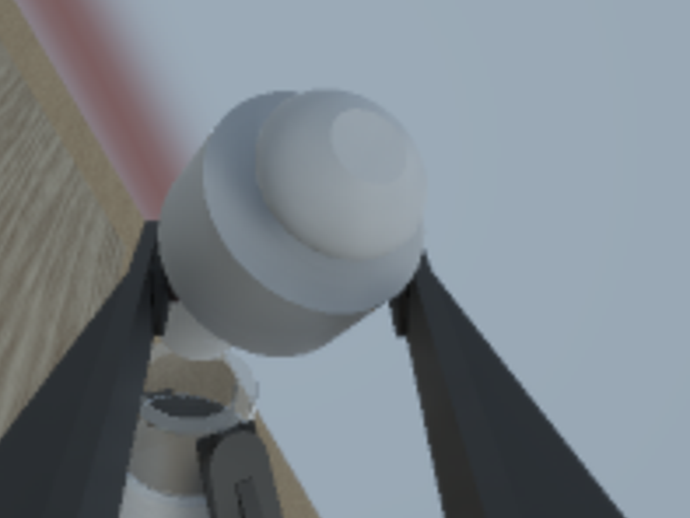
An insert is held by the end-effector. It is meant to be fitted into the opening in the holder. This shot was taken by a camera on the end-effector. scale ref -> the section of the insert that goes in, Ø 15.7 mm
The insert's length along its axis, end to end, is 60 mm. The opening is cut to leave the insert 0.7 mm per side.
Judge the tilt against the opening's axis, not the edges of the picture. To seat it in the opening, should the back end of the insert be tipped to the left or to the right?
left
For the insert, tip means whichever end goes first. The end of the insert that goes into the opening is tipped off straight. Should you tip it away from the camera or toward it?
toward
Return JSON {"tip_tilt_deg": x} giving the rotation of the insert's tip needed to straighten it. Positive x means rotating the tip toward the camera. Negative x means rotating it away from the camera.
{"tip_tilt_deg": 27}
